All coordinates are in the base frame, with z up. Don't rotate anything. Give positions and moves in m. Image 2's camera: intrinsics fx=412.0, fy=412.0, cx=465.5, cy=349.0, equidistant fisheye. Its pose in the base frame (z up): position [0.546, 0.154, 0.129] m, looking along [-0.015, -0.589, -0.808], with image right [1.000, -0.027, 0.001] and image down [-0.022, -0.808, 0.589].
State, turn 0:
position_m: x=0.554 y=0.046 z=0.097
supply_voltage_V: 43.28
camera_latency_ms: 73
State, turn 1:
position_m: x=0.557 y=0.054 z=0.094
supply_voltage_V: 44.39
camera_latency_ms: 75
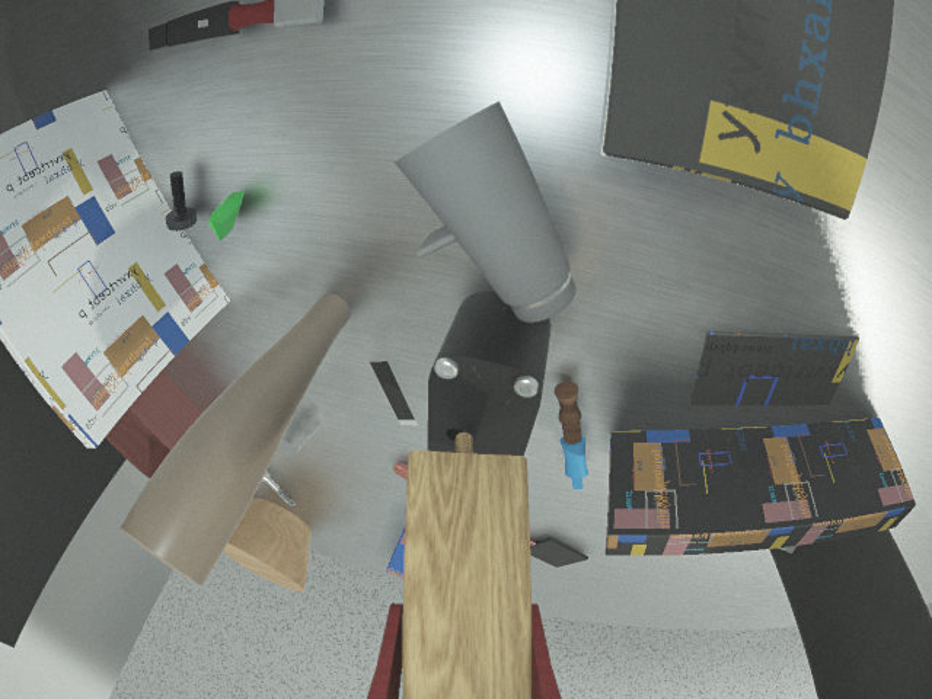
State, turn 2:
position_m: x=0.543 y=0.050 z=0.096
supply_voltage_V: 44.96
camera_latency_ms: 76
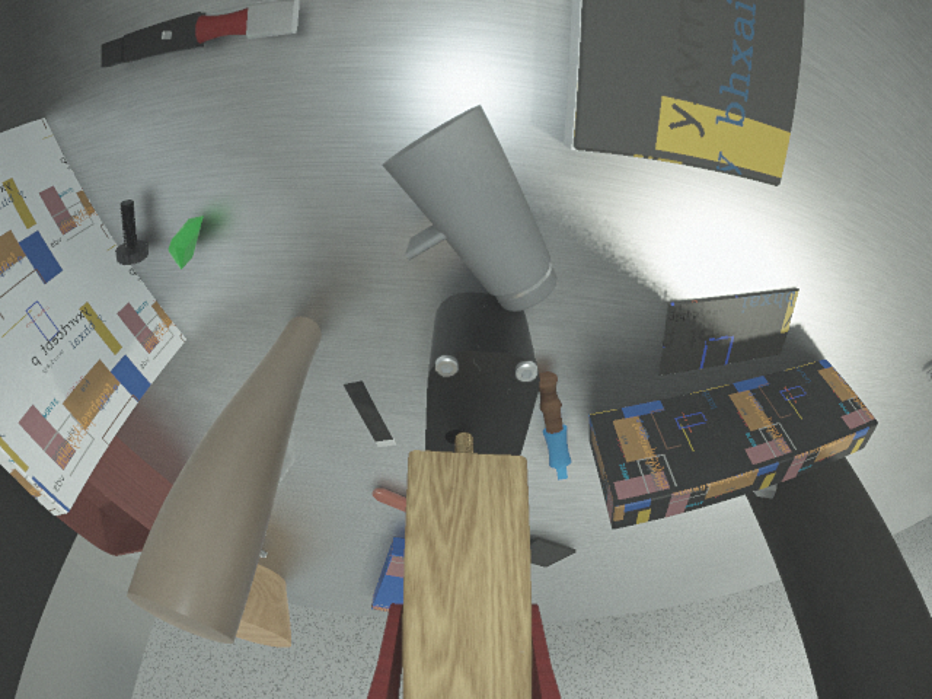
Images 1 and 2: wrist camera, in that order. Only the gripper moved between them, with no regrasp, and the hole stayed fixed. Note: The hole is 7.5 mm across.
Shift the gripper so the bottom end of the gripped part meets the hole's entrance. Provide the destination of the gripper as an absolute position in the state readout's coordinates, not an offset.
x=0.540 y=0.050 z=0.095

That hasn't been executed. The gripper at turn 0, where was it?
x=0.554 y=0.046 z=0.097

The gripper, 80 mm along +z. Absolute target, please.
x=0.543 y=0.050 z=0.176
